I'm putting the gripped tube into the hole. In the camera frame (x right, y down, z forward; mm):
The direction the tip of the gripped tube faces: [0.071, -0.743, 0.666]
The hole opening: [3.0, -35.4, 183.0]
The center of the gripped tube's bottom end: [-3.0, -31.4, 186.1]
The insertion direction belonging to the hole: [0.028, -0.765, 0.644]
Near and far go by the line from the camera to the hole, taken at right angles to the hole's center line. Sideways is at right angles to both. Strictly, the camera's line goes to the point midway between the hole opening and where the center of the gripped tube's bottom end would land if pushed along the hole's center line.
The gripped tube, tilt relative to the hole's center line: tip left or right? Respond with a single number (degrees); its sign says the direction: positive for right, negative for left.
3
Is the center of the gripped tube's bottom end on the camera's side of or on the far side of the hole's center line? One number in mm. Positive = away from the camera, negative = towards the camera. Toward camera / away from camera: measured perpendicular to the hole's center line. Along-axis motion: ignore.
5
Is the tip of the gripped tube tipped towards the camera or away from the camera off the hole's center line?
Away
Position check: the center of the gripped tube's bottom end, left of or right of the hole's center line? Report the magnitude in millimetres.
Left, 6 mm
